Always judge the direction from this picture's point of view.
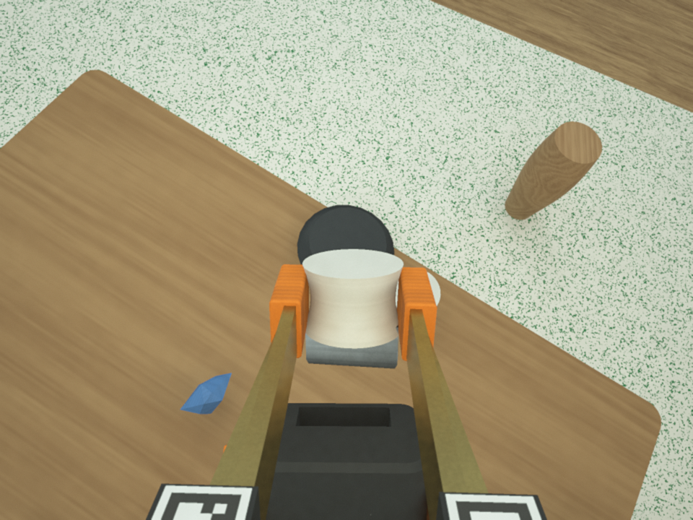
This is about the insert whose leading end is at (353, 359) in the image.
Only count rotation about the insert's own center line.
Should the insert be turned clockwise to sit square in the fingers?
No
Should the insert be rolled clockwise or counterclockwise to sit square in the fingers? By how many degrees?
6° counterclockwise
